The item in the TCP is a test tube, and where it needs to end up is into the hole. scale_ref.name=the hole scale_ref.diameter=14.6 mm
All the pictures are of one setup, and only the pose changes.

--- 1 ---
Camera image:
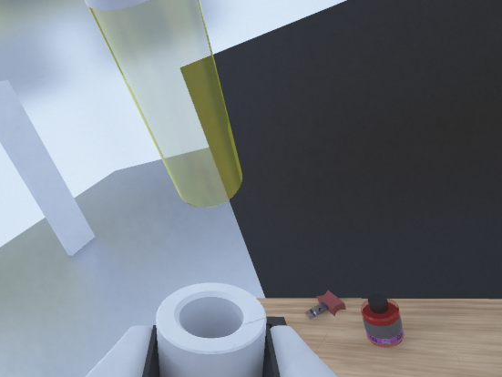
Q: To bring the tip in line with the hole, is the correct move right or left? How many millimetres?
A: Right, 0.1 mm

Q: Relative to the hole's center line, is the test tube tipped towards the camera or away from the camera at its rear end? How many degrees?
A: Towards, 32 degrees

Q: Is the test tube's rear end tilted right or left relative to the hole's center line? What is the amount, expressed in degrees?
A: Left, 13 degrees
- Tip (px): (210, 183)
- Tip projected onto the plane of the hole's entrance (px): (210, 301)
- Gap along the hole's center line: 28.8 mm

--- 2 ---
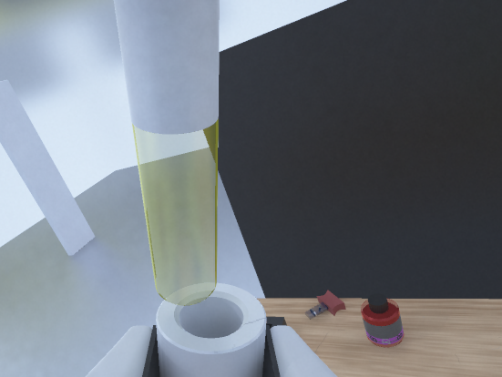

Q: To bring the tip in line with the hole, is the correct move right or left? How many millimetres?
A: Right, 5.4 mm

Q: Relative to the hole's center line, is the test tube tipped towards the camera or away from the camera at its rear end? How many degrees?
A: Towards, 15 degrees

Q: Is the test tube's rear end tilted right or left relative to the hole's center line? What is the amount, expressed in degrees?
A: Left, 1 degree
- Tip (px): (186, 283)
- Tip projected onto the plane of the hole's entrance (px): (187, 309)
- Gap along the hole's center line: 7.0 mm
